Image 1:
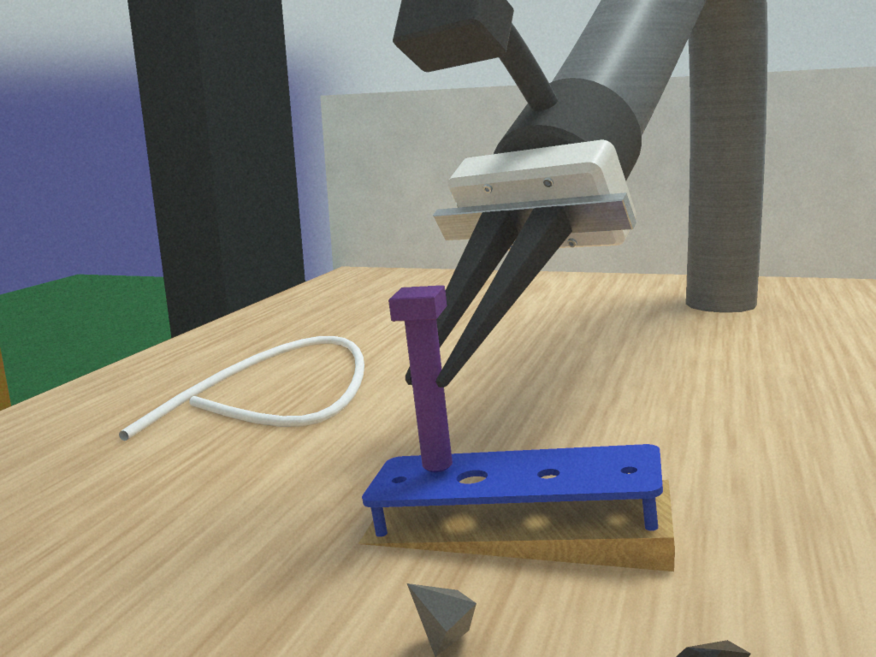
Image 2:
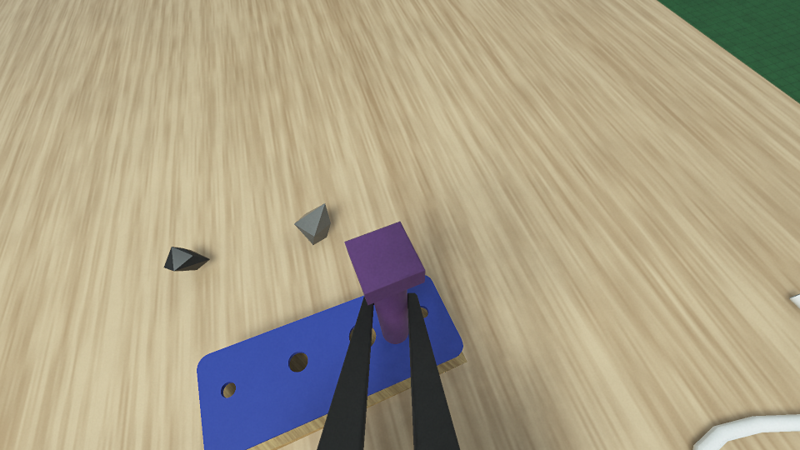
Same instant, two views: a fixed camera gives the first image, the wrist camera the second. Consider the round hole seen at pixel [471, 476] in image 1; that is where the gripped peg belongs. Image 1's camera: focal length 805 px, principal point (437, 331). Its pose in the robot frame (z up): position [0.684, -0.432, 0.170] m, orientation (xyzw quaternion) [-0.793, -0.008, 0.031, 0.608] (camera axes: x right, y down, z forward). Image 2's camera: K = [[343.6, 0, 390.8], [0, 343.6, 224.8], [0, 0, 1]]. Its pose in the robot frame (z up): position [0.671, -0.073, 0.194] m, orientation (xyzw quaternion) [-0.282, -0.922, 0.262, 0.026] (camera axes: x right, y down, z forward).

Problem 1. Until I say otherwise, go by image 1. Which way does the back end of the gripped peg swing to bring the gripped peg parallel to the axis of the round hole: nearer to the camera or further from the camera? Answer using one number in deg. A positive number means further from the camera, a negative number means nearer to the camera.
3
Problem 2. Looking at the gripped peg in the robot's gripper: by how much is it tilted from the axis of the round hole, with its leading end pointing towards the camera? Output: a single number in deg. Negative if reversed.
-3
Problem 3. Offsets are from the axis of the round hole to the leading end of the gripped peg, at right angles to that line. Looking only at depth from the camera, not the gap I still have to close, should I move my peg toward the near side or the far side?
Toward the near side.
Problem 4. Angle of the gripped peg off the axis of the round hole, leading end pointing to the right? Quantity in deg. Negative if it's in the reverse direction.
-2
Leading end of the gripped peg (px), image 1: (437, 467)
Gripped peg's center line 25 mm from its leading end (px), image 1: (431, 413)
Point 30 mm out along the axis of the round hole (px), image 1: (461, 409)
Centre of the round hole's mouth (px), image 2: (362, 335)
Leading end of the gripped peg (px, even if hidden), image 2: (395, 331)
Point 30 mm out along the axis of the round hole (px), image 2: (357, 316)
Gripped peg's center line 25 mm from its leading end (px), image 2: (392, 314)
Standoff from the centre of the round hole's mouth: 2.9 mm
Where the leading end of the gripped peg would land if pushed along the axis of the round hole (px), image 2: (395, 332)
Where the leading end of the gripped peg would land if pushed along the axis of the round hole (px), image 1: (438, 473)
